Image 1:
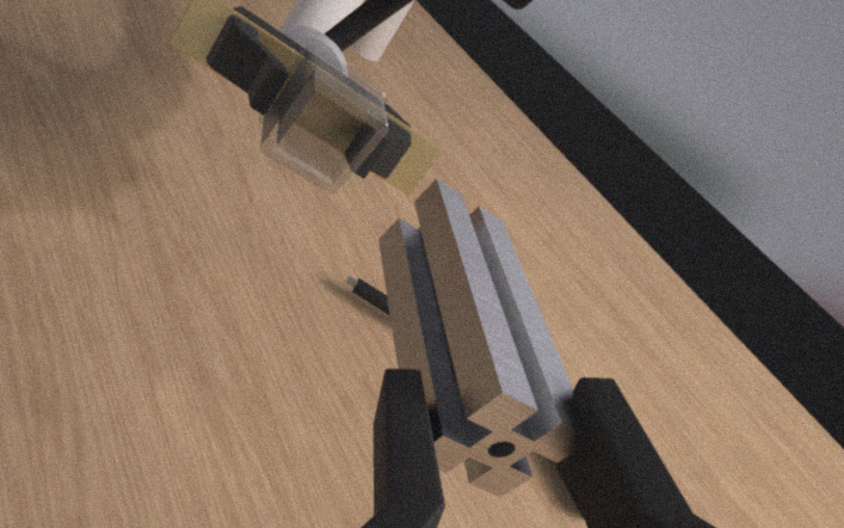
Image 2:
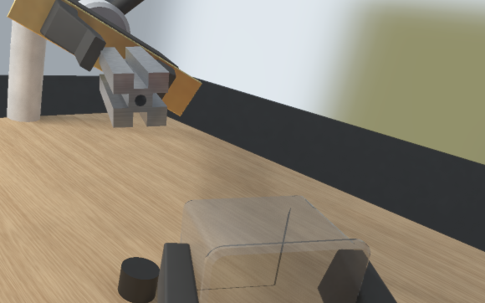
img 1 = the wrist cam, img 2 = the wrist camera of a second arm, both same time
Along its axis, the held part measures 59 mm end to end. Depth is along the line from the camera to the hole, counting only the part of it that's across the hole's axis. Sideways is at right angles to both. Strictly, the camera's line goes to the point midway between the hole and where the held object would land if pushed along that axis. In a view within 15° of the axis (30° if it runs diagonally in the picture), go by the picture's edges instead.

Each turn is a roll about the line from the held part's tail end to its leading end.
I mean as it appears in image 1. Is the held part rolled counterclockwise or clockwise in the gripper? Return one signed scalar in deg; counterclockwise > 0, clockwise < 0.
-31
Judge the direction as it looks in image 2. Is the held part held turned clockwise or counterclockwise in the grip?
Counterclockwise
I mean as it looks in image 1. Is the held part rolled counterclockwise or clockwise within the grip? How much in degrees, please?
Clockwise, 31°
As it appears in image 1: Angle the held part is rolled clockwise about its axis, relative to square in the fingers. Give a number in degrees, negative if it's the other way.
31
